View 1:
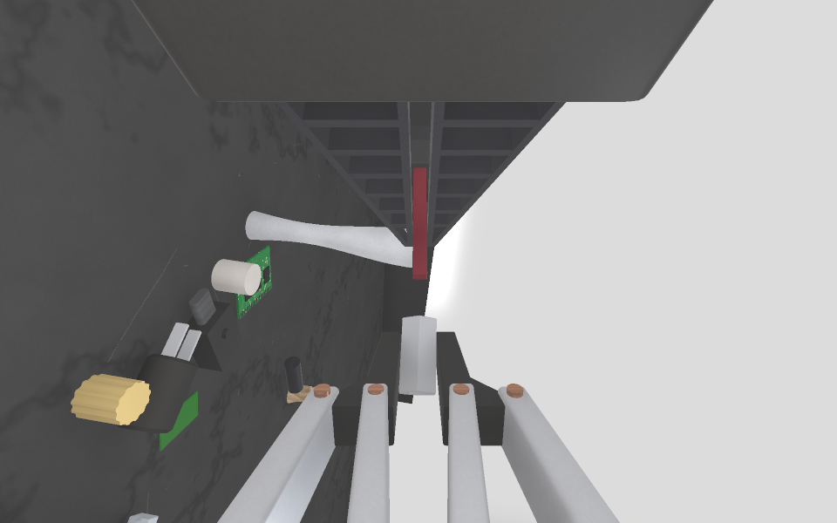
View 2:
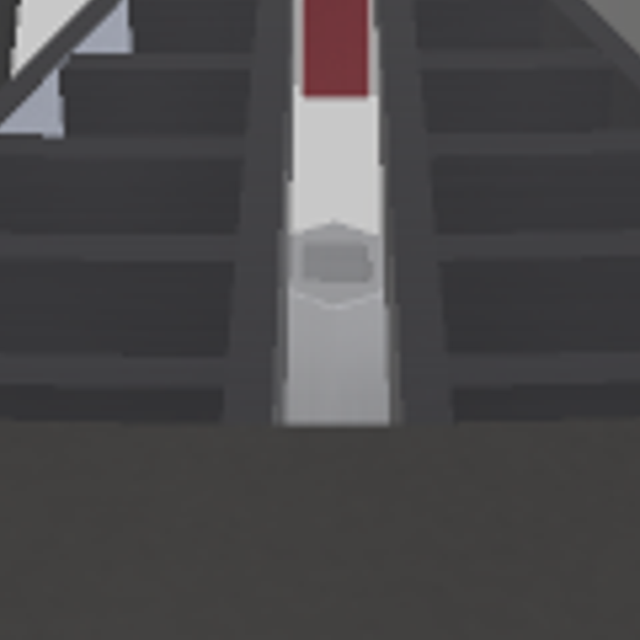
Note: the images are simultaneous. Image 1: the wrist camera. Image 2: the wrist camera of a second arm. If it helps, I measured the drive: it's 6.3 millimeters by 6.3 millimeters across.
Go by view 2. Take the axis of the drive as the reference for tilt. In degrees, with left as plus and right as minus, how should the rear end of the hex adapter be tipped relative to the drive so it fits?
-2°
